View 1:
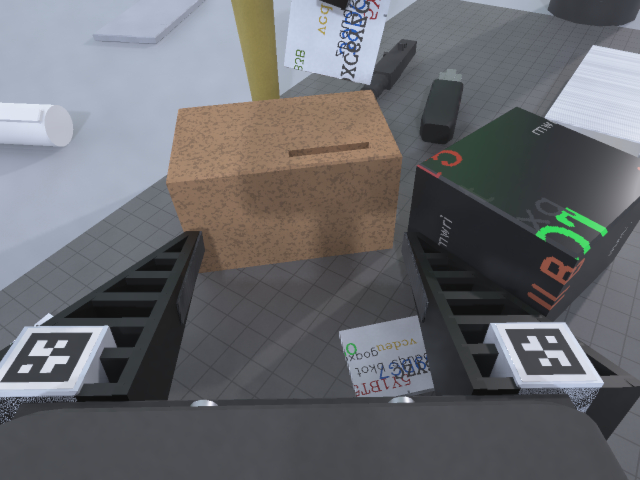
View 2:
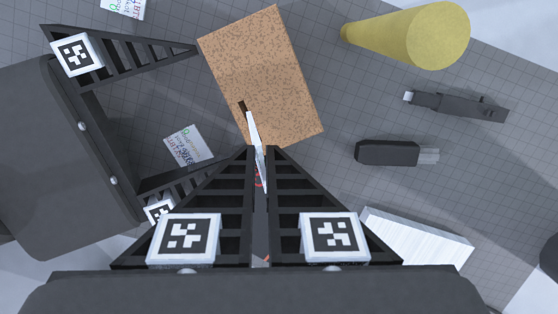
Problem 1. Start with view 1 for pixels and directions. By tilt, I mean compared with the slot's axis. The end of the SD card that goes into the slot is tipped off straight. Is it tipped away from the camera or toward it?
toward
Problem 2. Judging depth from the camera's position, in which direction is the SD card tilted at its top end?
Away from the camera's position
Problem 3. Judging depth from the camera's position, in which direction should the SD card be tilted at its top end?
Toward the camera's position
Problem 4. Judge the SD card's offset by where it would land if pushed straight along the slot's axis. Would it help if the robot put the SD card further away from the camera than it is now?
No
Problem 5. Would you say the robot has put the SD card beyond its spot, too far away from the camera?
Yes
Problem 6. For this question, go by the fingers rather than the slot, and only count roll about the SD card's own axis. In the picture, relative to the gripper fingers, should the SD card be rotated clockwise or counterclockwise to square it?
It should be rotated clockwise.
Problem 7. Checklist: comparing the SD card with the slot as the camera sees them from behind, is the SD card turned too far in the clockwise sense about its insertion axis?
Yes
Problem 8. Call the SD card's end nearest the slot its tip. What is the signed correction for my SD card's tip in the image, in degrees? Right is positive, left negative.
12.2°
